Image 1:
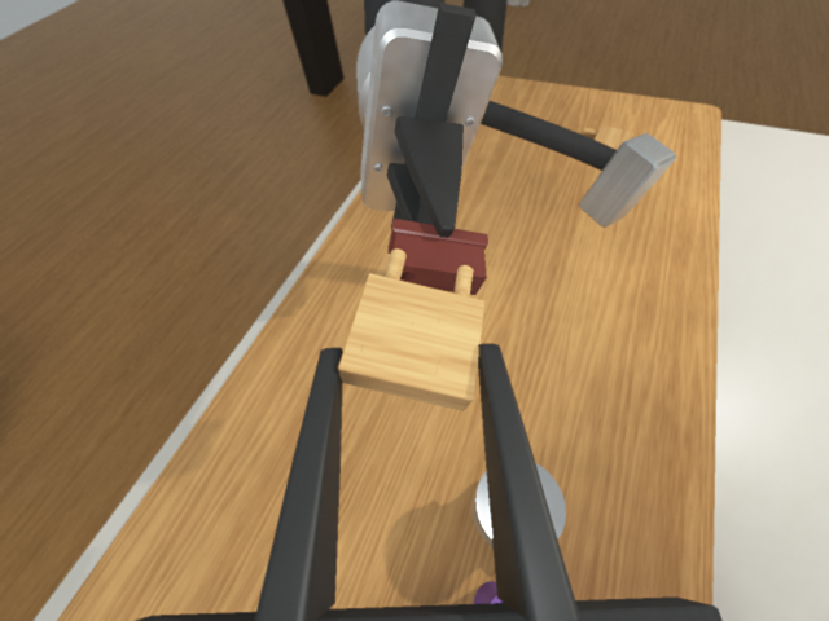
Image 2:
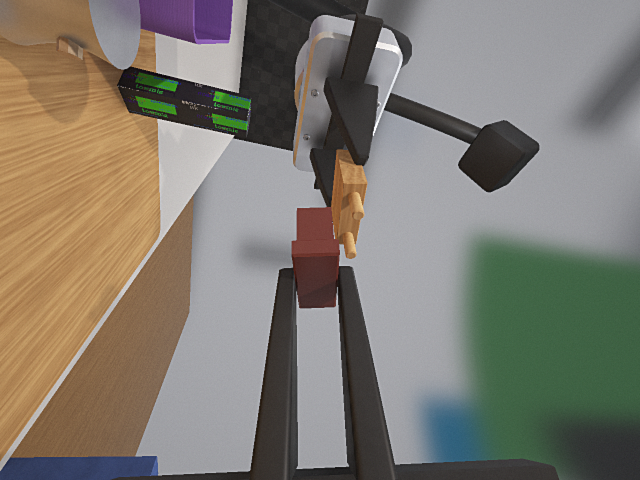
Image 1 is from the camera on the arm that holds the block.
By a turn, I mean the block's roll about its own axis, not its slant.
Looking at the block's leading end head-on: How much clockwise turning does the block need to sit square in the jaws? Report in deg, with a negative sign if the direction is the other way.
7.7

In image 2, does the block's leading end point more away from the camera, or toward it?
Toward

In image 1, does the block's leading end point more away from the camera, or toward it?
Away
